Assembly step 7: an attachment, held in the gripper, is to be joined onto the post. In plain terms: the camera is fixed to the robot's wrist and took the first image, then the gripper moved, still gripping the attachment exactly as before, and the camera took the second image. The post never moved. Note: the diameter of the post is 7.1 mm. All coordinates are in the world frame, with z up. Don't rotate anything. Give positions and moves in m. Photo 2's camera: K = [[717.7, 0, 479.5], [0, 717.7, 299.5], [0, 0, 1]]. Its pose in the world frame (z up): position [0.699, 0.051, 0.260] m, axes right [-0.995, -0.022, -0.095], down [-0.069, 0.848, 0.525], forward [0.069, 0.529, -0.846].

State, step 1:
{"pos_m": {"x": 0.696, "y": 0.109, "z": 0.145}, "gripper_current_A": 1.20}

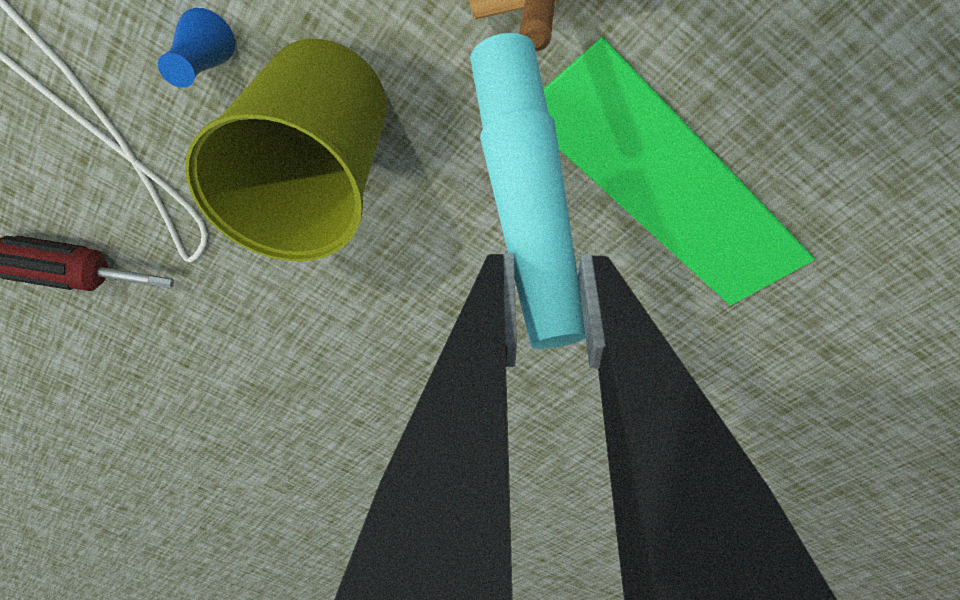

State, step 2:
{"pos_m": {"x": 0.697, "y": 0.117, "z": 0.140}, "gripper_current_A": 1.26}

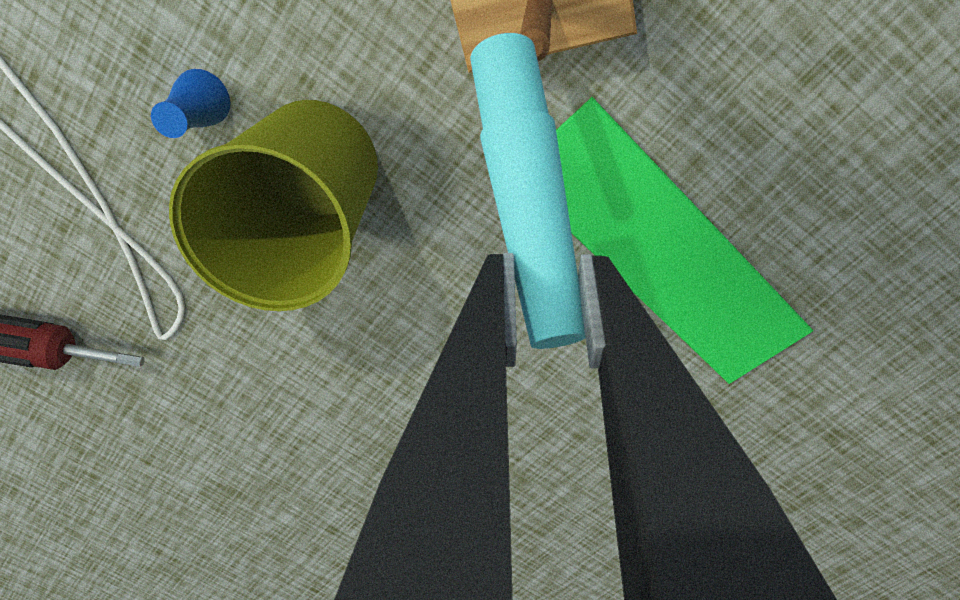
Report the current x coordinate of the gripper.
0.697

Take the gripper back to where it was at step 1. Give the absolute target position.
{"x": 0.696, "y": 0.109, "z": 0.145}
